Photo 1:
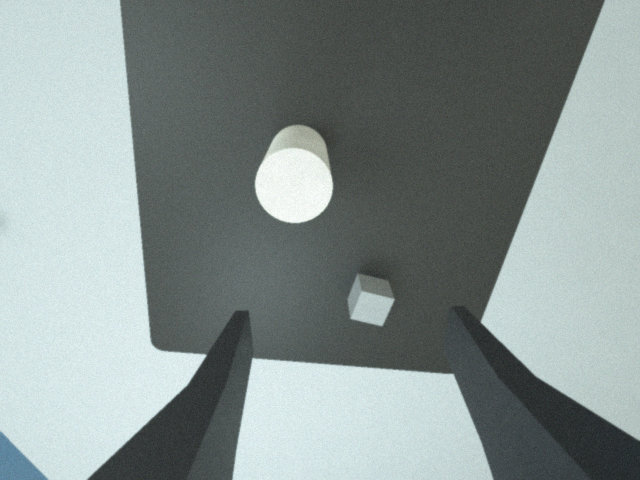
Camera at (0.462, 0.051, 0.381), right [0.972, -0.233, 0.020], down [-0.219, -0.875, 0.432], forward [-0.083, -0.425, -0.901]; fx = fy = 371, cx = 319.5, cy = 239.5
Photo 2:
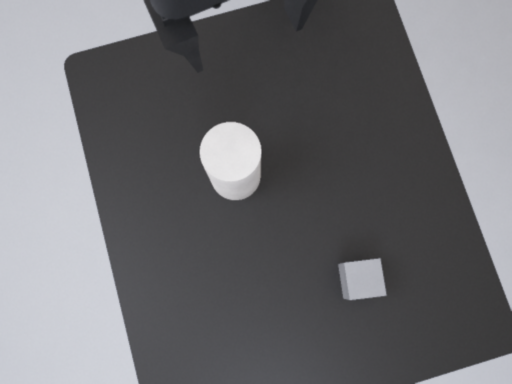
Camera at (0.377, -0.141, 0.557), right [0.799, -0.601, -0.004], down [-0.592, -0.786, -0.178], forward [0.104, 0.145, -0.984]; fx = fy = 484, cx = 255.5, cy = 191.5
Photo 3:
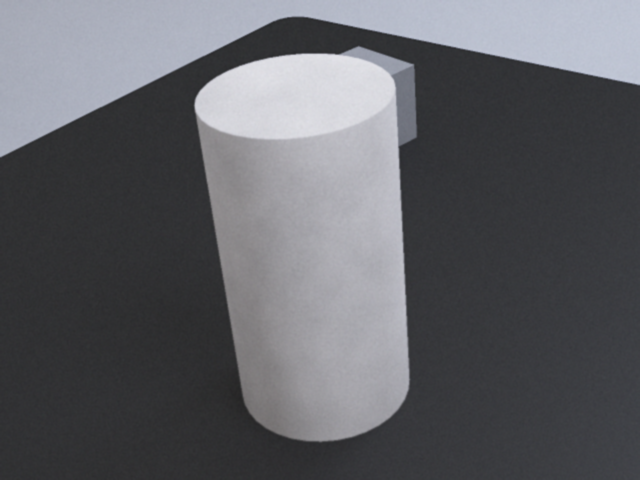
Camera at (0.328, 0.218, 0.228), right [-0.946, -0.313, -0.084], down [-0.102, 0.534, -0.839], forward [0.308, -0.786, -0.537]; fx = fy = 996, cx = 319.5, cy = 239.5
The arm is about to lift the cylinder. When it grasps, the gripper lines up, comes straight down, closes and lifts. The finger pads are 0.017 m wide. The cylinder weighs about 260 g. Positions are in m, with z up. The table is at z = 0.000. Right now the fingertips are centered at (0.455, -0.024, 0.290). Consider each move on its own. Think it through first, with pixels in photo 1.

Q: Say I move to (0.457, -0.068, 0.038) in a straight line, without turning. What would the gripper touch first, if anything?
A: Path of the gripper's tip: (349, 328) to (336, 195)
Height above the table: 0.290 m to 0.038 m
After 0.183 m, a finger hits the cylinder at (299, 218).
Answer: The cylinder

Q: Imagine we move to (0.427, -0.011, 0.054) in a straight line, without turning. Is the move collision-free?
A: Path of the gripper's tip: (349, 328) to (290, 148)
Height above the table: 0.290 m to 0.054 m
After 0.209 m, a finger hits the cylinder at (331, 179).
Answer: No

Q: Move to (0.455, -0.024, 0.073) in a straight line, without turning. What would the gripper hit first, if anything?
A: Path of the gripper's tip: (349, 328) to (325, 160)
Height above the table: 0.290 m to 0.073 m
After 0.181 m, a finger hits the cylinder at (287, 181).
Answer: The cylinder
